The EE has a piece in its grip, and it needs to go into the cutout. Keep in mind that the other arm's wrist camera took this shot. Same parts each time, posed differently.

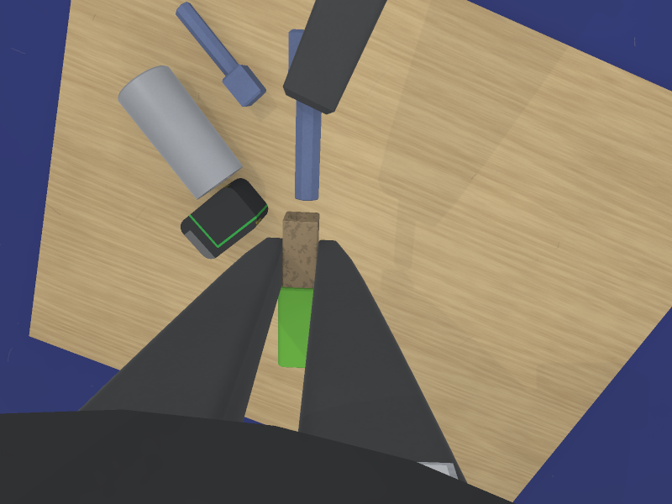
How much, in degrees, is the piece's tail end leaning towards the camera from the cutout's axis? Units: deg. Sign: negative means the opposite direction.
-3

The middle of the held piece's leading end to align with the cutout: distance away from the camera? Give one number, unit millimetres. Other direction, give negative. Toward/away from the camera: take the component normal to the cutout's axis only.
0
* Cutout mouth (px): x=301, y=216
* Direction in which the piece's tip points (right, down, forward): [-0.05, 0.95, 0.32]

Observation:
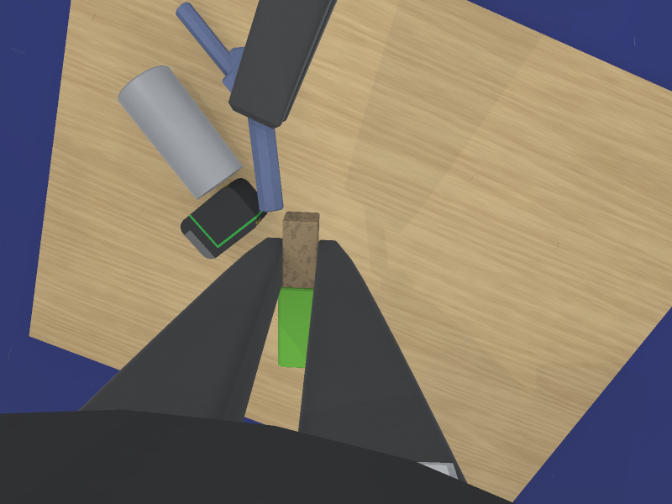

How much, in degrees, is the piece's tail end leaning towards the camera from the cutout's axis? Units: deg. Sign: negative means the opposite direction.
-7

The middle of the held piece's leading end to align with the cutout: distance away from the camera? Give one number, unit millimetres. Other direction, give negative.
-2
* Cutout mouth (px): x=301, y=216
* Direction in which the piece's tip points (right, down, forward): [0.08, 0.96, 0.27]

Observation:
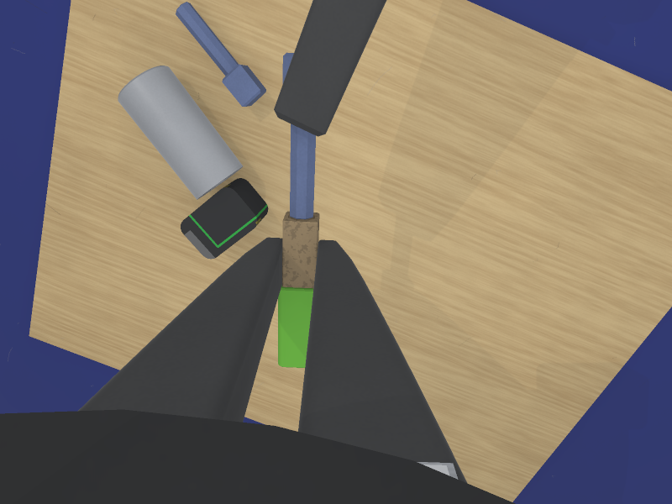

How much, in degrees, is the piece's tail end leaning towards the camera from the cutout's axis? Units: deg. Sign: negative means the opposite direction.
0

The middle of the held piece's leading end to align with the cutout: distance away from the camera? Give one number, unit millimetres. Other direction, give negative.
0
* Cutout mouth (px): x=301, y=216
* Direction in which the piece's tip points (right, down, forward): [-0.05, 0.93, 0.37]

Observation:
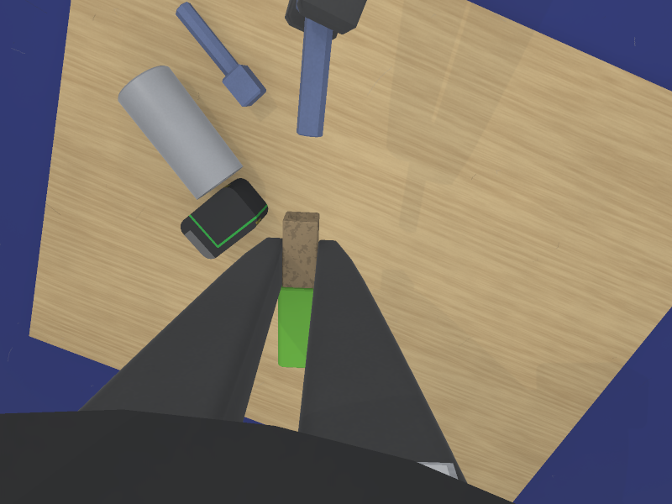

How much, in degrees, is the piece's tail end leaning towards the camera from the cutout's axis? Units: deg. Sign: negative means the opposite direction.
0

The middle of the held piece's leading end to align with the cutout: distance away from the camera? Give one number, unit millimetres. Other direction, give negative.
0
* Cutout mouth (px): x=301, y=216
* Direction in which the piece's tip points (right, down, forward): [-0.11, 0.92, 0.37]

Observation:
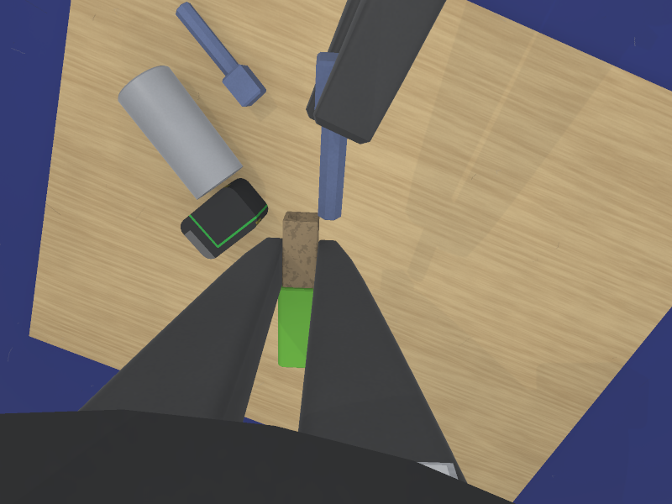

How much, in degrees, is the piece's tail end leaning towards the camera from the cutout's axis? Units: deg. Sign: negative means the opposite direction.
16
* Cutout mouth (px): x=301, y=216
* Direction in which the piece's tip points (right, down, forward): [-0.06, 0.79, 0.60]

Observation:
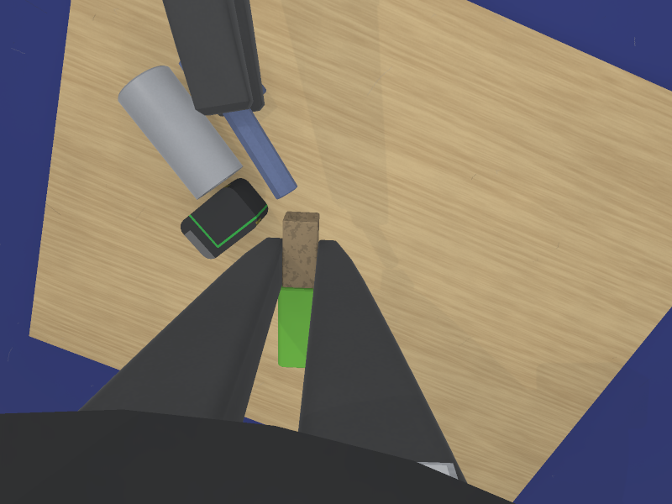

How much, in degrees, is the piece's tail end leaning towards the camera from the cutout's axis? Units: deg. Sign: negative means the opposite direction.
-9
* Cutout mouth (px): x=301, y=216
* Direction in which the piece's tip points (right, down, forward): [0.51, 0.83, 0.24]

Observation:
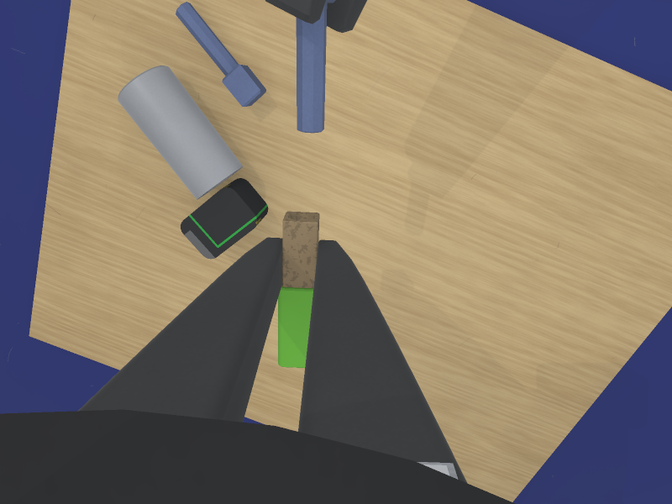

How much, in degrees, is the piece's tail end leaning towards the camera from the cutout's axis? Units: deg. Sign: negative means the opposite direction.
5

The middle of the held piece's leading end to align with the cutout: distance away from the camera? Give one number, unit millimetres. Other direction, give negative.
4
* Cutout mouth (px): x=301, y=216
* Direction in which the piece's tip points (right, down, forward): [-0.04, 0.89, 0.45]

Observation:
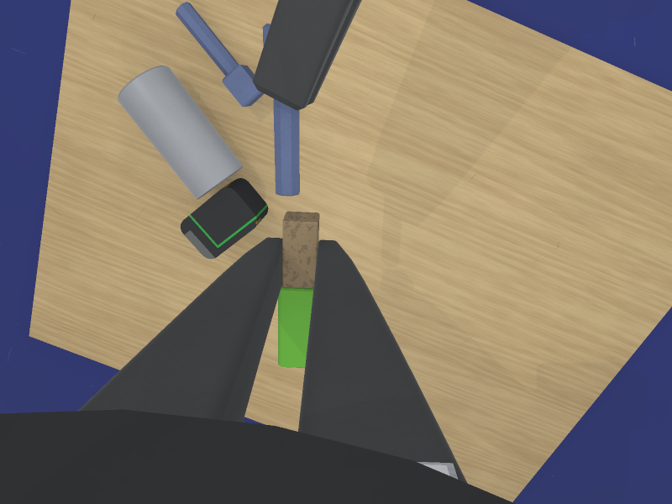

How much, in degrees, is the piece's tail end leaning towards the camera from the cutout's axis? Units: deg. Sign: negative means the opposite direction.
-2

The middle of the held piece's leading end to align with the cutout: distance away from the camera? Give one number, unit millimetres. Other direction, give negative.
-1
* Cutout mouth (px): x=301, y=216
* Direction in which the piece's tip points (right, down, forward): [-0.02, 0.94, 0.34]
